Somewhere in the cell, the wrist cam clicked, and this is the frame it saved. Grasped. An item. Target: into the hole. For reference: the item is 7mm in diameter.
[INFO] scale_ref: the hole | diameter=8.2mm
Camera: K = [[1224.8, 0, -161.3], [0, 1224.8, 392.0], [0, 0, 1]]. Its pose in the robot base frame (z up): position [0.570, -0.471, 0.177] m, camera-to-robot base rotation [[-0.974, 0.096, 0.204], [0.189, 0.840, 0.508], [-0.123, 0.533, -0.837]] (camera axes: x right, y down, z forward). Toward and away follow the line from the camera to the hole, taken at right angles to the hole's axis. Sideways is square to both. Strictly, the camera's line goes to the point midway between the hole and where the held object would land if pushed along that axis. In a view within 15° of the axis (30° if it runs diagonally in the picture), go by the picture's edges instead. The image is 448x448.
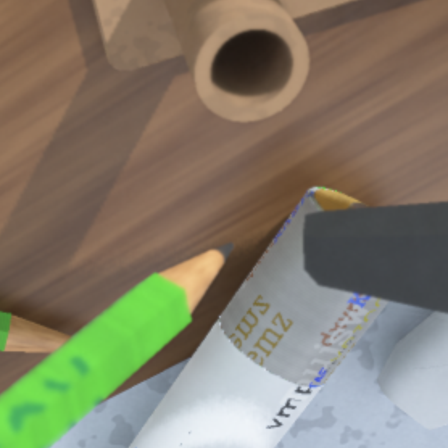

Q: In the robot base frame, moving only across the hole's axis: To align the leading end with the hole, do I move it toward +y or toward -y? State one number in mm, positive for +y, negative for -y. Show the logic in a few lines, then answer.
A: Move to the right ≈ 8.6 mm, along [-0.95, -0.31, 0.00]
Move away from the viewer ≈ -17.9 mm, along [-0.31, 0.95, 0.00]
y: 8.6 × -0.31 + -17.9 × 0.95 = -19.7 mm
Final answer: -19.7
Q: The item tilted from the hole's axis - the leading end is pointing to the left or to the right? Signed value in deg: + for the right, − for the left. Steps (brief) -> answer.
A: Leading end at (230, 245)
30 mm back along its center line: (93, 361)
If it were straight, that would be at (278, 387)
The difference has a component of 162.8 px to the left
At about 11.0 px/mm, that's 162.8 / 11.0 = 14.8 mm
Its rear end leans asin(14.8 / 30) = 30° that way, so its leading end points to the right
Final answer: 30
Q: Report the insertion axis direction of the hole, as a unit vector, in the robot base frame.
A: [0.00, 0.00, -1.00]
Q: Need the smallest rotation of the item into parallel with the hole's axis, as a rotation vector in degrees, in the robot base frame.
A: [-4, -33, 0]
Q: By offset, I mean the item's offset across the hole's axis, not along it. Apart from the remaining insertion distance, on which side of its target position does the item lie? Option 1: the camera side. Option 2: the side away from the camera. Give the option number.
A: 2
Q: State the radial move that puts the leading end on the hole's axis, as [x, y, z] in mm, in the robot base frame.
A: [-2.6, -19.7, 0.0]
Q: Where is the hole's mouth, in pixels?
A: (251, 68)
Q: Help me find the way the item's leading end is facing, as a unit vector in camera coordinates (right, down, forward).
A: [0.64, -0.45, 0.62]
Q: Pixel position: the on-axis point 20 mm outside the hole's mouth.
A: (286, 138)
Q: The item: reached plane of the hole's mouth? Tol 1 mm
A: Yes
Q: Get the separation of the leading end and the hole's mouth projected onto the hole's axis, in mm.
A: 0.3
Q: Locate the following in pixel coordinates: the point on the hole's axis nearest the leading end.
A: (251, 69)
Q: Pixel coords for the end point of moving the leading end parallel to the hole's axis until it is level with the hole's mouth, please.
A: (230, 244)
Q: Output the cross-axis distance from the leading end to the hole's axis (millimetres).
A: 19.9
